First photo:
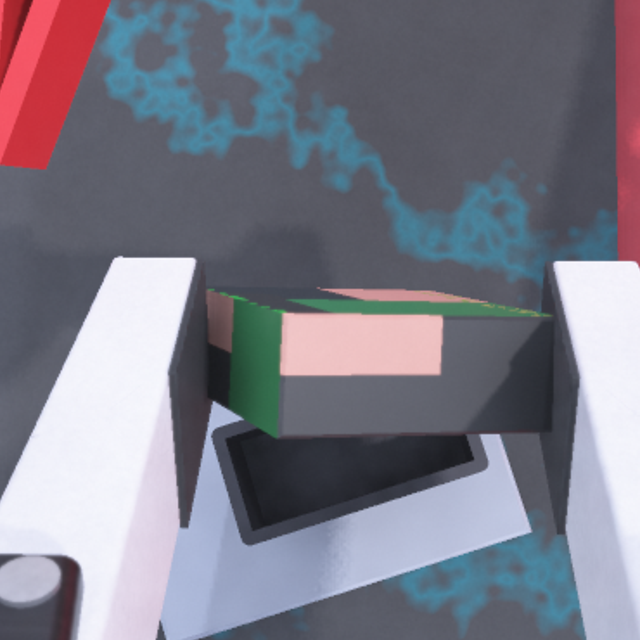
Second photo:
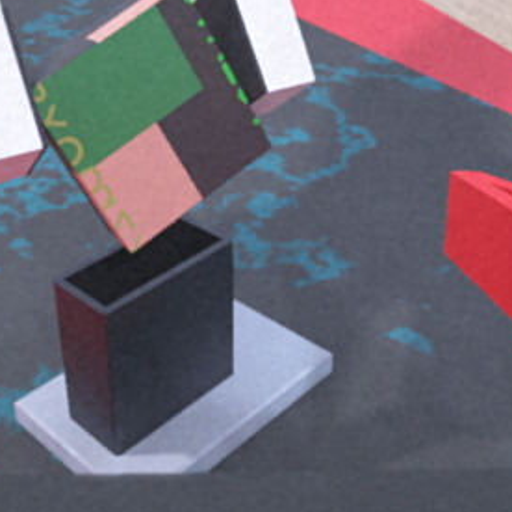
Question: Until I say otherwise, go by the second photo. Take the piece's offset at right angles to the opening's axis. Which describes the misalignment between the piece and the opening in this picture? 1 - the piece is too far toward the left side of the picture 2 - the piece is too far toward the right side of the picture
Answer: 2

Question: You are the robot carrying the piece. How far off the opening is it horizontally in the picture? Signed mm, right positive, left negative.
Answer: +8.4 mm

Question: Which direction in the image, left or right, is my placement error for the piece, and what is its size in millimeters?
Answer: Right, 8.4 mm

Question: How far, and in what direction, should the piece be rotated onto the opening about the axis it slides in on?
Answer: 18 degrees counterclockwise

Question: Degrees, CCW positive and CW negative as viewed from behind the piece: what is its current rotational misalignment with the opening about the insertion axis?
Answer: -18°

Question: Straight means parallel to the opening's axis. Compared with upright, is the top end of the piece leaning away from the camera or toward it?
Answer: away

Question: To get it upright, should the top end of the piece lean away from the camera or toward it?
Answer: toward

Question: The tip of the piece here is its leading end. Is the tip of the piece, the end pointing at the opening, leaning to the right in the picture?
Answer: Yes

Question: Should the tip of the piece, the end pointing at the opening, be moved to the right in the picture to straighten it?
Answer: No

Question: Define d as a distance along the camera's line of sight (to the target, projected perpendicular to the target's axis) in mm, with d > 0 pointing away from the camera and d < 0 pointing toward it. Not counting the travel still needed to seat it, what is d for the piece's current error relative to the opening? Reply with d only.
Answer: -9.8

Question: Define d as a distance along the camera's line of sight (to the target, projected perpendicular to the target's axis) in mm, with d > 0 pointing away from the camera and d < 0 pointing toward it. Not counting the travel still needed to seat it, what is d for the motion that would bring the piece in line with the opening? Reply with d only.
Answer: 9.8
